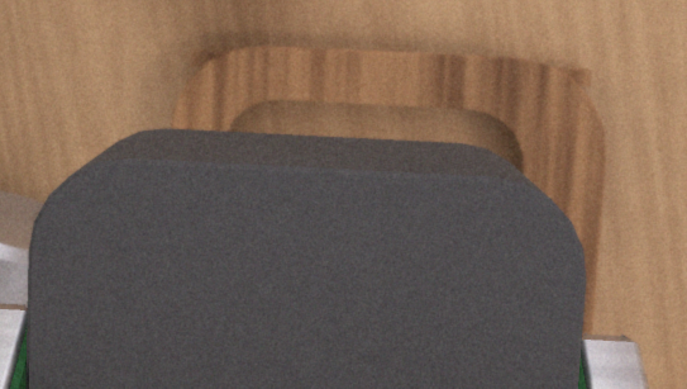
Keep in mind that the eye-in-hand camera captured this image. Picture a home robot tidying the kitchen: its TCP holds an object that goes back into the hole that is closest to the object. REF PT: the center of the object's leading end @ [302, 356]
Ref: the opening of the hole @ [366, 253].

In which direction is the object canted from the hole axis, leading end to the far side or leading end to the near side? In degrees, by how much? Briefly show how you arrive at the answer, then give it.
If it were straight, the object would be seen about 23° from end-on
It's seen about 22° from end-on
Its tail end leans 23 - 22 = 1° to the near side, so its leading end points to the far side
Answer: 1 degree to the far side

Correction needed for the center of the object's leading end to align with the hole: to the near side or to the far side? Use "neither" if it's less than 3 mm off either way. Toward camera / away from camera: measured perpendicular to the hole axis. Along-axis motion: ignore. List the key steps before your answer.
Leading end at [302, 356], hole at [366, 253]
Gap along the axis ≈ 65.3 mm
Pushed straight in, it lands at [333, 226]
Its miss has a component of 20.2 px to the near side
Scale that way ≈ 4.86 px/mm
Offset = 20.2 / 4.86 = 4.2 mm
Answer: far side

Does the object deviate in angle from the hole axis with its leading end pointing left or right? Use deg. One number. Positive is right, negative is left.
-4

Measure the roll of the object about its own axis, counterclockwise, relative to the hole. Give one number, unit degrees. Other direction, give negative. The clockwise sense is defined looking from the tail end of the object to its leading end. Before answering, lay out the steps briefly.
Across its leading end, its midline runs from [79, 344] to [526, 368]
Matched to the hole, that would run from [79, 346] to [526, 366]
So it's rolled about 0°
Answer: 0
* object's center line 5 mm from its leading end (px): [301, 372]
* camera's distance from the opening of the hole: 18.9 cm
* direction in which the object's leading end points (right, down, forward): [0.01, -0.10, 1.00]
